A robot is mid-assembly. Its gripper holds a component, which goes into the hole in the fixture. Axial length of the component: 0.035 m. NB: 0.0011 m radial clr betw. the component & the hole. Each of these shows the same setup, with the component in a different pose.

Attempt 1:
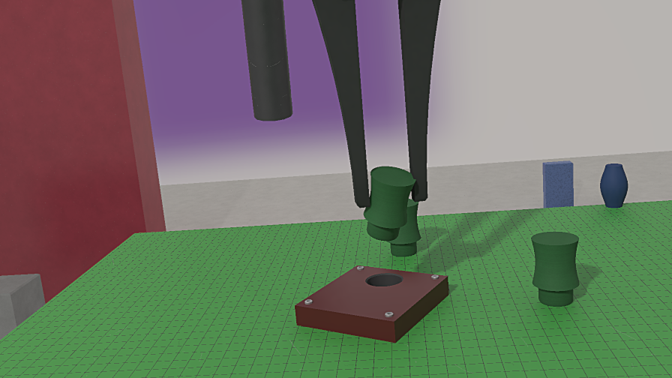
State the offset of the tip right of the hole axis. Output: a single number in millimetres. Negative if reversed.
0.8
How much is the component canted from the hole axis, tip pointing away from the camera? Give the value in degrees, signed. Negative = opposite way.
13
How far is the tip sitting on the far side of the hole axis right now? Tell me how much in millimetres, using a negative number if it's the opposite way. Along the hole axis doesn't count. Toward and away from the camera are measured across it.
-5.7
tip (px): (382, 233)

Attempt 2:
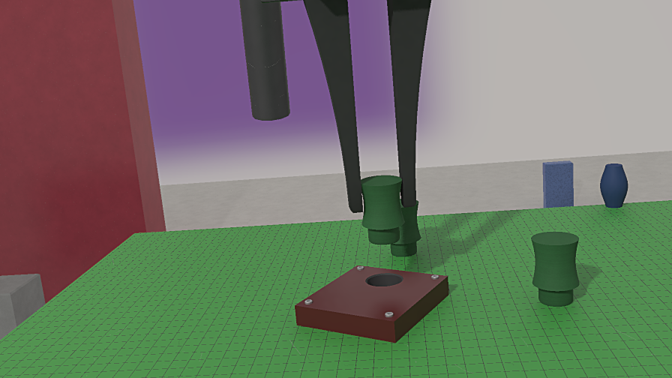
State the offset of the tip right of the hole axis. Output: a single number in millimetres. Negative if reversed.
1.7
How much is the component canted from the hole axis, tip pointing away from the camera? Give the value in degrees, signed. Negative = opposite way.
2
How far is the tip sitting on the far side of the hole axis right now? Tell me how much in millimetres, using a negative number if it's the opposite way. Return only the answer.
6.8
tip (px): (384, 239)
